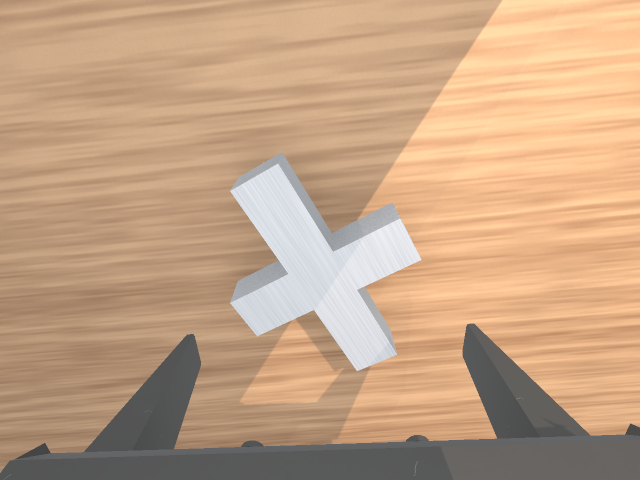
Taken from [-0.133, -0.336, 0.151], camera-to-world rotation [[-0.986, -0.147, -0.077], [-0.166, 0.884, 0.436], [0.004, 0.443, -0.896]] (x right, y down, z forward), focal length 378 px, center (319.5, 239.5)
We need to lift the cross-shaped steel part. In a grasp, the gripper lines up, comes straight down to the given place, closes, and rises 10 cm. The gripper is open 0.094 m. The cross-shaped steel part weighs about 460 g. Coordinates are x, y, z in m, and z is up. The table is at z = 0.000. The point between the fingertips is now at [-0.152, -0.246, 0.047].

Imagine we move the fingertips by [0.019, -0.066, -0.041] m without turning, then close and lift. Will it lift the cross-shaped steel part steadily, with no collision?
No
